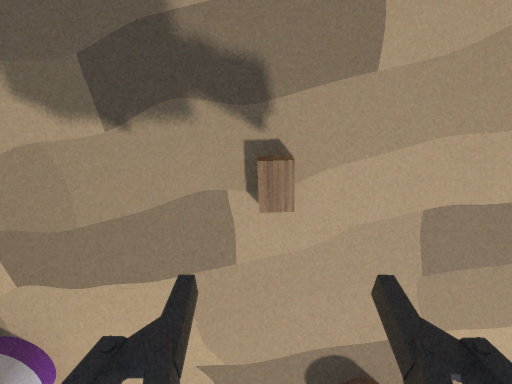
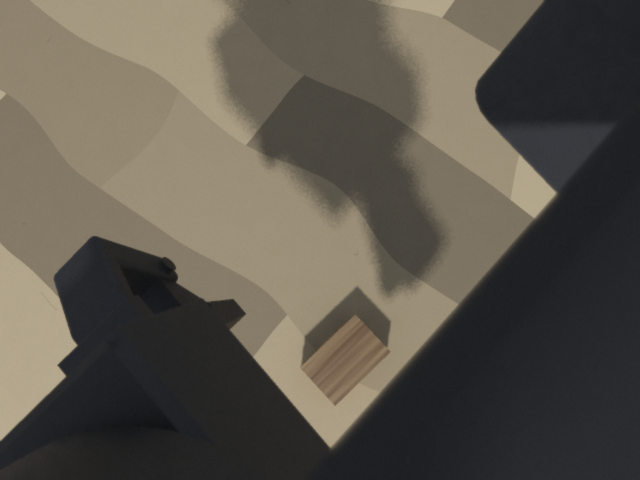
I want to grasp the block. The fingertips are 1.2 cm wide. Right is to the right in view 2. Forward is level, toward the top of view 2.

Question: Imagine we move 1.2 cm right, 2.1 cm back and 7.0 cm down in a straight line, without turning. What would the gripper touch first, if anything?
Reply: Nothing
